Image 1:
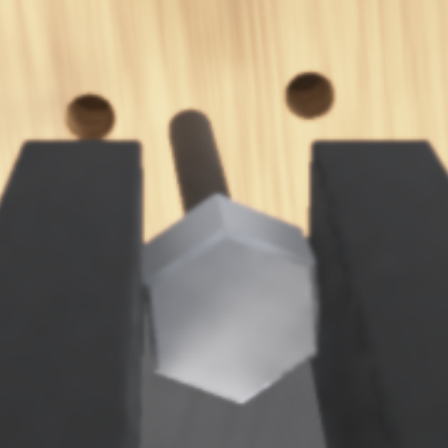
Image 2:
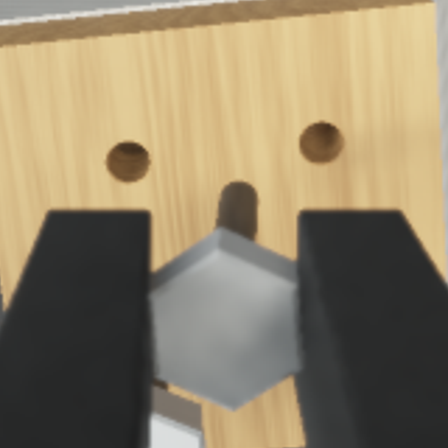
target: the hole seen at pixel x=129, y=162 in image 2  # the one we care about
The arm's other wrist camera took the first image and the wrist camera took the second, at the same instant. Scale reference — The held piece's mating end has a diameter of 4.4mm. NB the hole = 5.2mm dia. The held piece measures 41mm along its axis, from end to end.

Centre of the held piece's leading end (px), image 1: (189, 130)
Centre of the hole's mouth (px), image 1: (309, 96)
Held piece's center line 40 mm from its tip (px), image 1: (232, 314)
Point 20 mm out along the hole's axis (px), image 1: (327, 153)
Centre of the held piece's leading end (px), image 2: (238, 199)
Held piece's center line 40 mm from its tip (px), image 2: (225, 330)
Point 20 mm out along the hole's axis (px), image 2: (122, 219)
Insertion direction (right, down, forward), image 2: [0.00, -0.32, 0.95]
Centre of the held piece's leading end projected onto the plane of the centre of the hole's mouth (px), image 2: (234, 164)
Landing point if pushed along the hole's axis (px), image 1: (188, 94)

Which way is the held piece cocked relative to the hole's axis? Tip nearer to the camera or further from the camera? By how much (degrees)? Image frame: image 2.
Further, 3°

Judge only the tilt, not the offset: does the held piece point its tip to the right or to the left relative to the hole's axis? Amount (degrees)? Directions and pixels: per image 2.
Right, 4°

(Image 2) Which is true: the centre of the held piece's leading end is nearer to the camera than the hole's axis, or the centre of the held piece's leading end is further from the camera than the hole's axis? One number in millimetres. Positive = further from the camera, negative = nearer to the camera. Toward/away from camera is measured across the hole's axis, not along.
0

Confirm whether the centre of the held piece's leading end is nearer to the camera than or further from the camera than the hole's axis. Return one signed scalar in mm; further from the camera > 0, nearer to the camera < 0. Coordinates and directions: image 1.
-2

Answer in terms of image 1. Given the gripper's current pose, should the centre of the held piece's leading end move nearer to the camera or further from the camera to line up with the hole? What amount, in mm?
Further, 2 mm

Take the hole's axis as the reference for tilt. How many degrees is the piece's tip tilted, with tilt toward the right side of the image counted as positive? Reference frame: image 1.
-3°

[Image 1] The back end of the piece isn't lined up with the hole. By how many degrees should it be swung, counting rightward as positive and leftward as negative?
-3°
